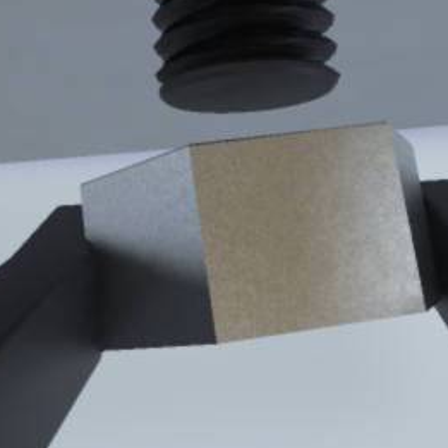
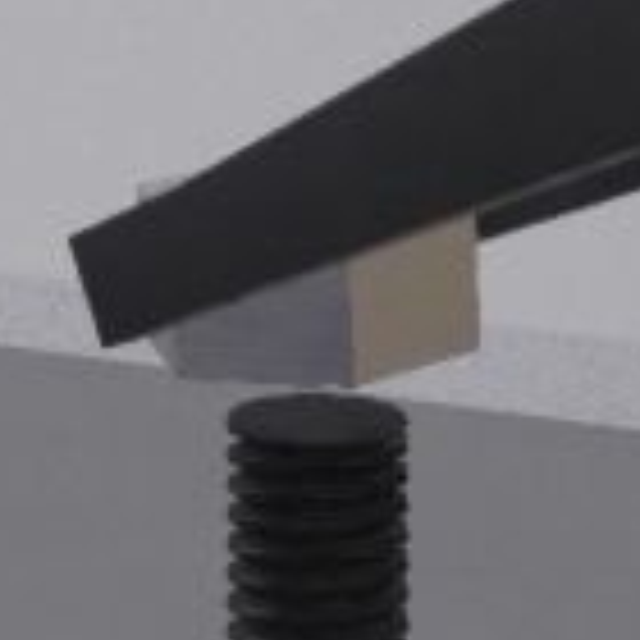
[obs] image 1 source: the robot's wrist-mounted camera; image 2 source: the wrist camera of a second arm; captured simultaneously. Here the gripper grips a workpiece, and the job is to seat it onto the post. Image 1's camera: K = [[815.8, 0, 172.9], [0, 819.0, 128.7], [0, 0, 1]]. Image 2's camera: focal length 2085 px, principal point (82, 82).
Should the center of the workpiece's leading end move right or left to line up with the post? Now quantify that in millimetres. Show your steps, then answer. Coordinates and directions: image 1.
Leading end at (251, 163), post at (248, 95)
Gap along the axis ≈ 8.6 mm
Pushed straight on, it lands at (245, 97)
Its miss has a component of 2.6 px left
Scale that way ≈ 7.71 px/mm
Offset = 2.6 / 7.71 = 0.3 mm
Answer: 0.3 mm right

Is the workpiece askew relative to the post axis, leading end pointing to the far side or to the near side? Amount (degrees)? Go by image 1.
0°

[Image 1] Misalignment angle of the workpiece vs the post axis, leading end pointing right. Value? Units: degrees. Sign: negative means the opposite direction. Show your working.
Leading end at (251, 163)
20 mm back along its center line: (276, 321)
If it were straight, that would be at (263, 322)
The difference has a component of 12.7 px right
At about 8.07 px/mm, that's 12.7 / 8.07 = 1.6 mm
Its rear end leans asin(1.6 / 20) = 5° that way, so its leading end points left
Answer: -5

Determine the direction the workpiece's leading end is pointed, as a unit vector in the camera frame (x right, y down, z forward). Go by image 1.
[-0.14, -0.97, 0.20]

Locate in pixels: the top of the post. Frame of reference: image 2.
(316, 412)

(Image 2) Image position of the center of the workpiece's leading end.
(307, 343)

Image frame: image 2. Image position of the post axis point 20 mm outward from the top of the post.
(316, 256)

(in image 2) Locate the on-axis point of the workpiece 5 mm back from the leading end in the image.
(305, 305)

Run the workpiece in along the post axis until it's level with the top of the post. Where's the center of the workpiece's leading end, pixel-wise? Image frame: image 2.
(307, 409)
